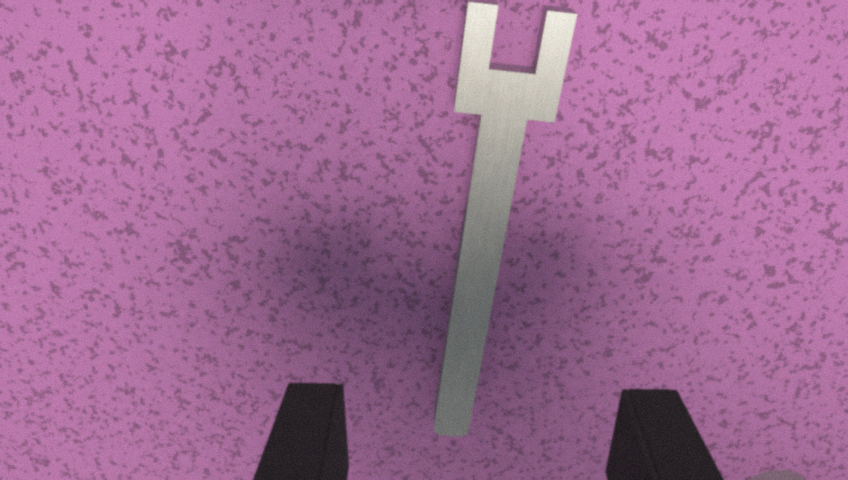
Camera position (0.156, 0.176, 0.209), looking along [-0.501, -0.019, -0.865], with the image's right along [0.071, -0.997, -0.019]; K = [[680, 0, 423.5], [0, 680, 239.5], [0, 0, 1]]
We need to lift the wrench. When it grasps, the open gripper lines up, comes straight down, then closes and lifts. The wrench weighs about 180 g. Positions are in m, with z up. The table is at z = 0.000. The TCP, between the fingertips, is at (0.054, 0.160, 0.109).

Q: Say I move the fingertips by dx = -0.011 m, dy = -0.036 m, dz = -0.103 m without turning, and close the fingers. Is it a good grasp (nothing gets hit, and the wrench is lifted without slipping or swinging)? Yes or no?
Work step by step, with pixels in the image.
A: Open fingertips: (487, 234) and (645, 237)
Their height above the table: 0.006 m
Way in: a finger hits the wrench at (485, 246).
Answer: No
